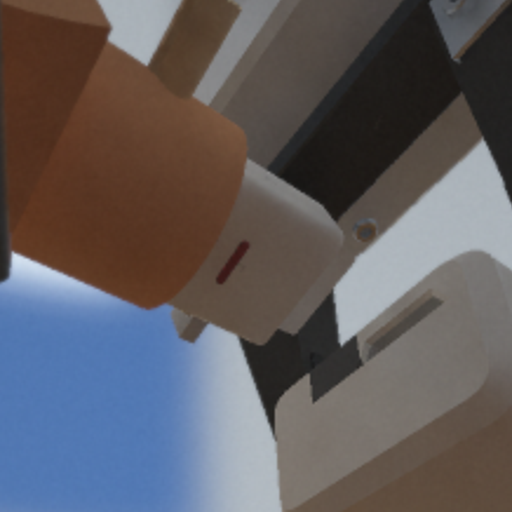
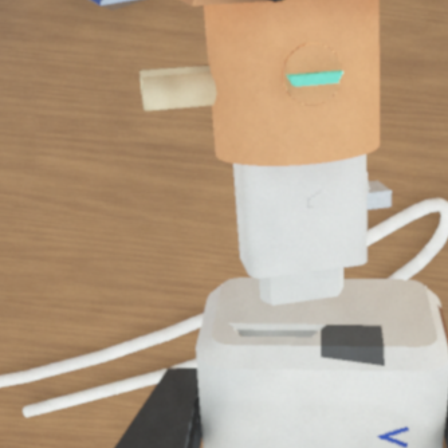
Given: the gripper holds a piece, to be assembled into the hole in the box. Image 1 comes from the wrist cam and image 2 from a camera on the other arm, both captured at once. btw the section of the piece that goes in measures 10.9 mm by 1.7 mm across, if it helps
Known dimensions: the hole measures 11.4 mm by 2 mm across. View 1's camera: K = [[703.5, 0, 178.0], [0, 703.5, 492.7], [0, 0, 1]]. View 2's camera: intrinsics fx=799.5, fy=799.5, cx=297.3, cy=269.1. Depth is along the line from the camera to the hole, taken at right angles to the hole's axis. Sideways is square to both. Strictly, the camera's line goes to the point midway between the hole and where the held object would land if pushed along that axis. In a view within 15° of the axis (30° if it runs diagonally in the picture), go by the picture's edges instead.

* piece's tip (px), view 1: x=322, y=294
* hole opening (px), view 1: x=398, y=325
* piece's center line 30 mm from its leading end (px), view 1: x=88, y=169
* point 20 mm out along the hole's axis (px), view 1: x=256, y=243
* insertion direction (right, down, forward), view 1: [0.84, 0.30, 0.45]
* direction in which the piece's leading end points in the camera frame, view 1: [0.81, 0.22, 0.54]
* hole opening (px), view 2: x=277, y=330
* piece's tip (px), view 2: x=304, y=297
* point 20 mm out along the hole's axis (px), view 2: x=275, y=193
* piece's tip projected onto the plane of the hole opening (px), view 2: x=304, y=346
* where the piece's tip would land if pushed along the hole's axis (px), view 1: x=369, y=321
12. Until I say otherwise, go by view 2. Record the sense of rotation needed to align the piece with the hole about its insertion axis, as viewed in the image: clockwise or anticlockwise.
clockwise
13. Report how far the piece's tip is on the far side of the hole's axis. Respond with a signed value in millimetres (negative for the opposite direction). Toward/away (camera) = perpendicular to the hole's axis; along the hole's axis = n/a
-4.0
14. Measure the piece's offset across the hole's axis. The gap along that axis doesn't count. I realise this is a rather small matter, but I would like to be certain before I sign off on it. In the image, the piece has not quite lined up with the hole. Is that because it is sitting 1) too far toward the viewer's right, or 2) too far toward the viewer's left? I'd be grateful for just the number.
1
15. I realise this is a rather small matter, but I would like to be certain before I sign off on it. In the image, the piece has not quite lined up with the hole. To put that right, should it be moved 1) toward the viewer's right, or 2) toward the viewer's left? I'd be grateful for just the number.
2
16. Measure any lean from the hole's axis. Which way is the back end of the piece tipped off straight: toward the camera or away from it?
The back end is tipped away from the camera.
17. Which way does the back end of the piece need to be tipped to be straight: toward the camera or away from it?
The back end needs to be tipped toward the camera.
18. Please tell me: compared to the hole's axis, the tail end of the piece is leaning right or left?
left
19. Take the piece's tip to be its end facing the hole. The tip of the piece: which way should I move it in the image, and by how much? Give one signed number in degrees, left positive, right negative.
2°
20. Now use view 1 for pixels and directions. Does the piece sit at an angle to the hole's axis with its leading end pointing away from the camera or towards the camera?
away
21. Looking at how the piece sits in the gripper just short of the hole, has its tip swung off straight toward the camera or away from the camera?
Its tip has swung 7° away from the camera.
